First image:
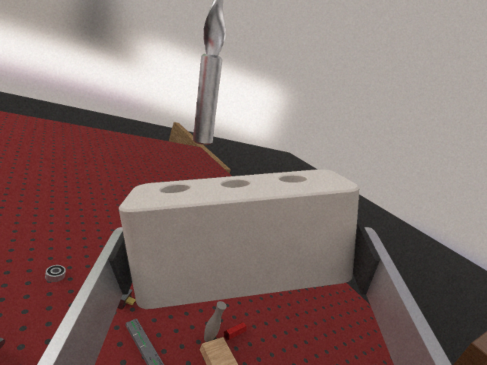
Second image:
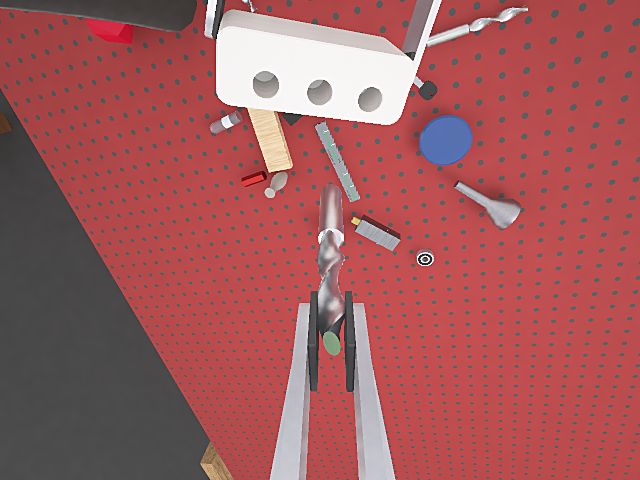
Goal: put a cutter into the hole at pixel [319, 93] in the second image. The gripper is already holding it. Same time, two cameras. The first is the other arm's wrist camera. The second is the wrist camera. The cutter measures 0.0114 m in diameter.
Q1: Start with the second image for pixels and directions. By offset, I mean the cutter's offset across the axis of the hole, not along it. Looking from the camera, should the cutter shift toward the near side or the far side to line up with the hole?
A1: Near side
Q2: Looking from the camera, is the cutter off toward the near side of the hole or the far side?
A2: Far side
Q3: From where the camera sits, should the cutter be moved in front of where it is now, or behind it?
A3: in front
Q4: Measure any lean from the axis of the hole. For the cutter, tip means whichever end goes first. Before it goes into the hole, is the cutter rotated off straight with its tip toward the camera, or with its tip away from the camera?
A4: It's rotated with its tip away from the camera.
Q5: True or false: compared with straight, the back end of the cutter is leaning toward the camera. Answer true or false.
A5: true
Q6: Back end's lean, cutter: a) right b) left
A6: b
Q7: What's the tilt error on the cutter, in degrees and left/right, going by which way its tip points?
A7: 7° right
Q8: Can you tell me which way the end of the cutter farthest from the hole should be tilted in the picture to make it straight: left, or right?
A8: Right
